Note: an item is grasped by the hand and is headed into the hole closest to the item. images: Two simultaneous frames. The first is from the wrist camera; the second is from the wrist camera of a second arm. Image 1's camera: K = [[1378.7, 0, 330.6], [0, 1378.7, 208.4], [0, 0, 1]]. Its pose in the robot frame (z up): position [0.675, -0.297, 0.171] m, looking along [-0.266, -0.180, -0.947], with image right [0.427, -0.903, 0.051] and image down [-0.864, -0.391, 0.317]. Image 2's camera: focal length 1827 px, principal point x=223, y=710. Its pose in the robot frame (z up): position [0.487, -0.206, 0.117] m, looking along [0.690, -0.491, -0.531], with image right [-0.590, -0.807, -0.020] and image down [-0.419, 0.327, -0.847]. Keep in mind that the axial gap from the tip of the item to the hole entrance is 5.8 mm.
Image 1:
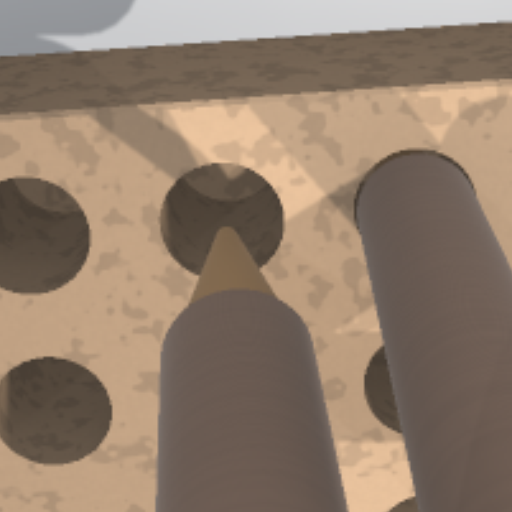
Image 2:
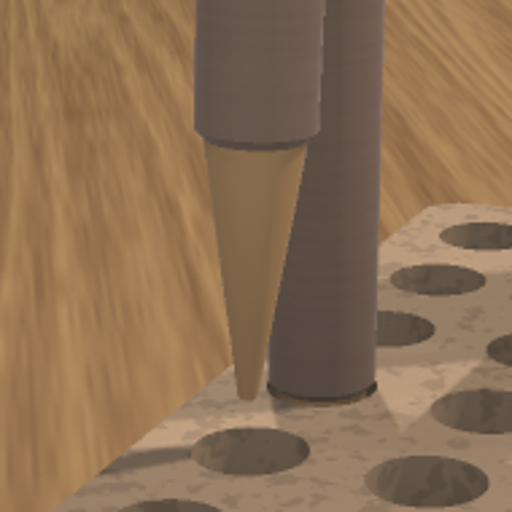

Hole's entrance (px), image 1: x=222, y=222
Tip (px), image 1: x=226, y=236
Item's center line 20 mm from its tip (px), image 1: x=234, y=319
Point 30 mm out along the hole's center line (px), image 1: x=213, y=341
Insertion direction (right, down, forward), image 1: [-0.05, -0.32, 0.95]
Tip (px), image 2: x=247, y=397
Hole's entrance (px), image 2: x=250, y=450
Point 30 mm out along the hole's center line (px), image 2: x=246, y=169
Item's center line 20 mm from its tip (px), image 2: x=253, y=207
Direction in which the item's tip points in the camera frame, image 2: [-0.02, 0.87, 0.50]
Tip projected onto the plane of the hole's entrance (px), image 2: x=248, y=447
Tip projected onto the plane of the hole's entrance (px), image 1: x=228, y=217
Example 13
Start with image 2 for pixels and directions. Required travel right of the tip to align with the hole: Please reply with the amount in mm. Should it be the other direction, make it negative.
0.2
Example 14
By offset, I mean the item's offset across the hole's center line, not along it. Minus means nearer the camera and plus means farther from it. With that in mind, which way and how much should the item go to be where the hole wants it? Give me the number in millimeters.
-0.8 mm
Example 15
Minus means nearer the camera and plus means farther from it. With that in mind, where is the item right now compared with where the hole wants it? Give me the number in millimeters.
+0.8 mm
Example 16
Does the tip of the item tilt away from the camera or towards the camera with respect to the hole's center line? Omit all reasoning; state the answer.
Towards
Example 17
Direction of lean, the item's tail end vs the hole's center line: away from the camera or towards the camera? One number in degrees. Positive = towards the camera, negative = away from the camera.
-2
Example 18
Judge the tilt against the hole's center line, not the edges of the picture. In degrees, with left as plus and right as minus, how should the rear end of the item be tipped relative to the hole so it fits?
+2°
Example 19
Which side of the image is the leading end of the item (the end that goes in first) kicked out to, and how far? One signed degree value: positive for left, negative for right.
2°
